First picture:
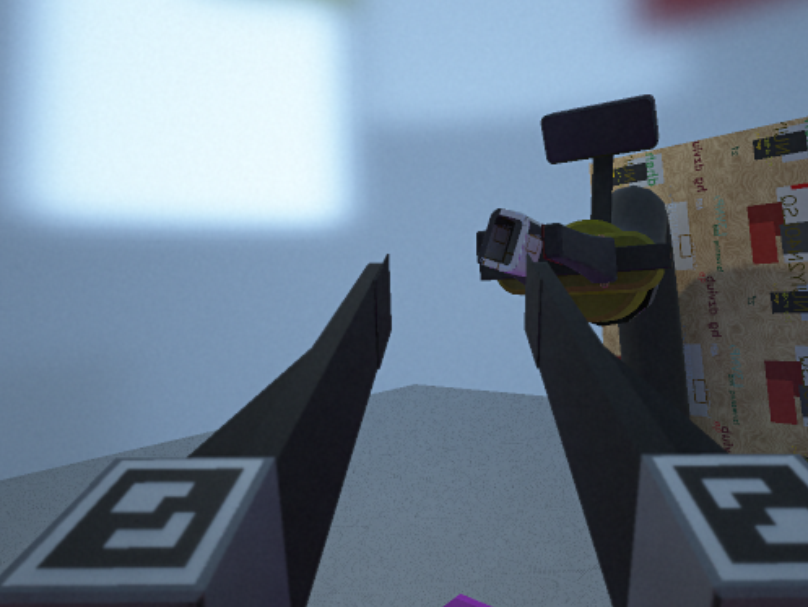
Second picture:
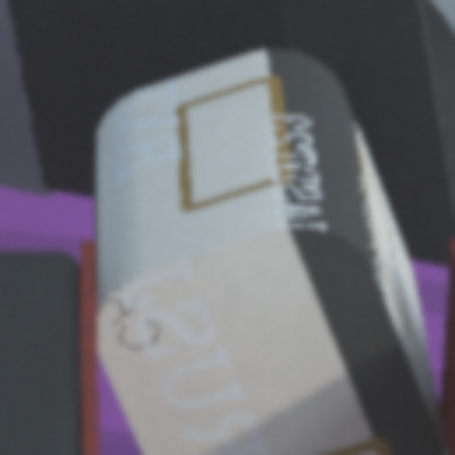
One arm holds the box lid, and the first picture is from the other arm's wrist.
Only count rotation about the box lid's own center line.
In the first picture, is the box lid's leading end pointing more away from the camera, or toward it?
Toward
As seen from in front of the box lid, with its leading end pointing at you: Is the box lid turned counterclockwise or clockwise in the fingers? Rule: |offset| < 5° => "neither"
Clockwise
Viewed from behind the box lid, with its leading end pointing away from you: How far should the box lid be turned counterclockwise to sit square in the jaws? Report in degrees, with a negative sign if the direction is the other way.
-20.9
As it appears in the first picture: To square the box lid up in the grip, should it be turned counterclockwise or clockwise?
Counterclockwise
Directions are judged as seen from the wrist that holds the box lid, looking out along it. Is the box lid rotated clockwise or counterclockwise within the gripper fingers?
Counterclockwise
